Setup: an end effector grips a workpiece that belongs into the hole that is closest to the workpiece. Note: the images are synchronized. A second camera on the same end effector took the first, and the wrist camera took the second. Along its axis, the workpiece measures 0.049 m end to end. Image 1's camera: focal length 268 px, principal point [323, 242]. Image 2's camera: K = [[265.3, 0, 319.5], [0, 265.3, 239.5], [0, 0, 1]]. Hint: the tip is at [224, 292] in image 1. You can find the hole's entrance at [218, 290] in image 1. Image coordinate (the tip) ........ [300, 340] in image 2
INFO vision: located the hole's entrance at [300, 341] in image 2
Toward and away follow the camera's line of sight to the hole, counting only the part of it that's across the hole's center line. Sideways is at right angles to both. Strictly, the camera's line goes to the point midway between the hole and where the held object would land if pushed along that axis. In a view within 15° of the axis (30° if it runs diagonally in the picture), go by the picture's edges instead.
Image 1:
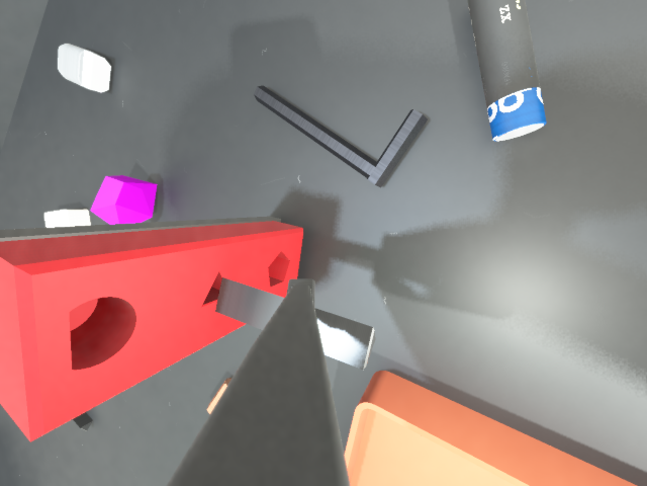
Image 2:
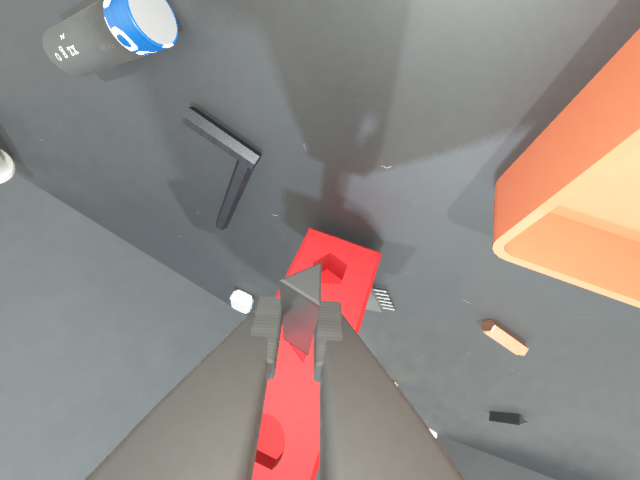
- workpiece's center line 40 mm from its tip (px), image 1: [340, 333]
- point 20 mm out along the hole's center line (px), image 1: [266, 310]
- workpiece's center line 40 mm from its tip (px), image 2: [305, 296]
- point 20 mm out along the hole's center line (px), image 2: [300, 330]
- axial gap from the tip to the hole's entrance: 2.7 mm
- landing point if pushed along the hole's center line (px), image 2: [300, 341]
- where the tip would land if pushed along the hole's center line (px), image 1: [218, 290]
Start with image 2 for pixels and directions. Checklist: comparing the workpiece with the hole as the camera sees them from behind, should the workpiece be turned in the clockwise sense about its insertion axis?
Yes
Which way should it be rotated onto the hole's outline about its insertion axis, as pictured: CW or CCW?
CW
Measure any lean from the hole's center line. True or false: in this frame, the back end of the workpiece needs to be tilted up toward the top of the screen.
False
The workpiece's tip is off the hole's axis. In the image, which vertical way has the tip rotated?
Down
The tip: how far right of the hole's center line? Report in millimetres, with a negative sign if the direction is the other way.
0.0
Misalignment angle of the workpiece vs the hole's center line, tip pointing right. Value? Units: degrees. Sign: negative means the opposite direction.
-1.7
